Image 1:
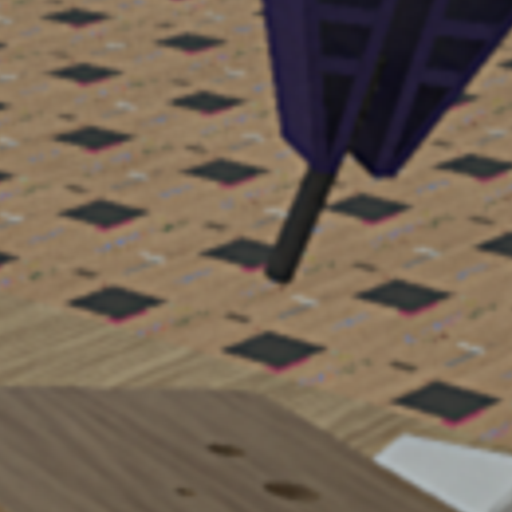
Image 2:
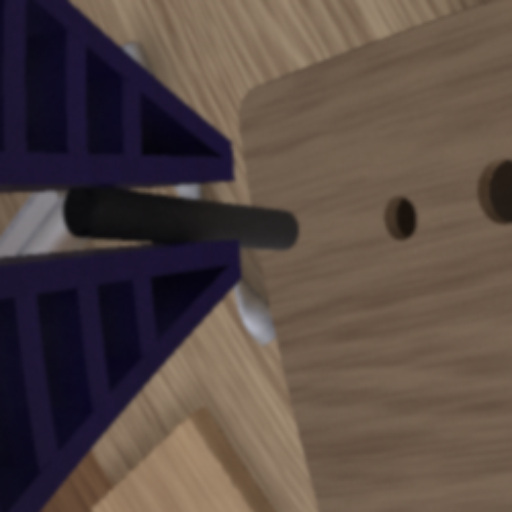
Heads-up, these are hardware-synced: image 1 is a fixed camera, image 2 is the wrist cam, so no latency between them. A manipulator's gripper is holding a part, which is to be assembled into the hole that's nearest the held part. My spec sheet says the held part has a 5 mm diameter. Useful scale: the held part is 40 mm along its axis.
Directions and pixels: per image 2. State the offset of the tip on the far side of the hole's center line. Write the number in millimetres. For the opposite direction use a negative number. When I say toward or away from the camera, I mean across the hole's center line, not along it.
-5.7

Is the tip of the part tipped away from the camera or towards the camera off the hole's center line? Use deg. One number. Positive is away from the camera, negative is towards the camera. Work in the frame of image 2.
15

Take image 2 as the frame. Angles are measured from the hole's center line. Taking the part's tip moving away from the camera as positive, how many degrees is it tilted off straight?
15°

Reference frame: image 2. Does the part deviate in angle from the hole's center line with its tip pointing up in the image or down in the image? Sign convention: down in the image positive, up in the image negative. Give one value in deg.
5

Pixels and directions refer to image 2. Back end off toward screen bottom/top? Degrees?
Toward screen top, 5°
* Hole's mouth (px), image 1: (226, 450)
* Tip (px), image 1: (276, 278)
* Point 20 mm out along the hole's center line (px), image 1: (249, 332)
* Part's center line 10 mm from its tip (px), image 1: (299, 223)
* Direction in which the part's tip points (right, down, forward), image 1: [-0.35, 0.80, 0.48]
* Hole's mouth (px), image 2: (400, 218)
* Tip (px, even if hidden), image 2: (284, 230)
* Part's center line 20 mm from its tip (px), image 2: (194, 222)
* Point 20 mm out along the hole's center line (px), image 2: (310, 226)
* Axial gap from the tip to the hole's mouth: 30.6 mm
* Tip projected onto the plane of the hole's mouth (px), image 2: (429, 217)
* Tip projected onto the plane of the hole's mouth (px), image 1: (240, 462)

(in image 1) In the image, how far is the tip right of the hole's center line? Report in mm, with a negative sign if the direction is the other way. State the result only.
2.6

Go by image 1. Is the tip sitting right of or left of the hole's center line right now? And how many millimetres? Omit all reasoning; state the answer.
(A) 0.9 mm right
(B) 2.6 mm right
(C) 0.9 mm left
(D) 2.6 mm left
B
